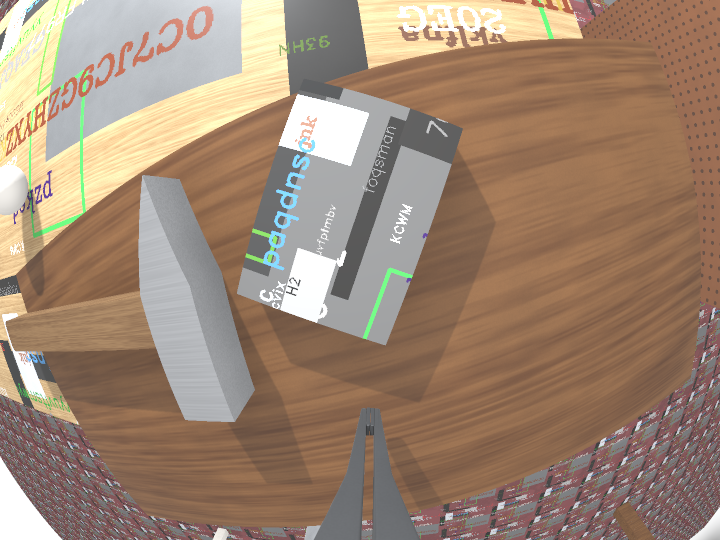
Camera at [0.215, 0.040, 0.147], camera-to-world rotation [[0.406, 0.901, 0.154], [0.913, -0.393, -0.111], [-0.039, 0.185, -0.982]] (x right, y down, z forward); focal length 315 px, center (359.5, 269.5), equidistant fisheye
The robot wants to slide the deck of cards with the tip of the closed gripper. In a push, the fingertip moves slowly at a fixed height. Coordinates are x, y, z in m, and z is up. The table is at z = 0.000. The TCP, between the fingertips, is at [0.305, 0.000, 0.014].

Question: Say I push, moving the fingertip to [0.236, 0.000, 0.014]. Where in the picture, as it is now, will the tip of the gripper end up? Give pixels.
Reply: [308, 292]

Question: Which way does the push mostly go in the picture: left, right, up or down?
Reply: up

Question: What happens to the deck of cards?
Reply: It slides, and turns clockwise by about 10° (seen from above).
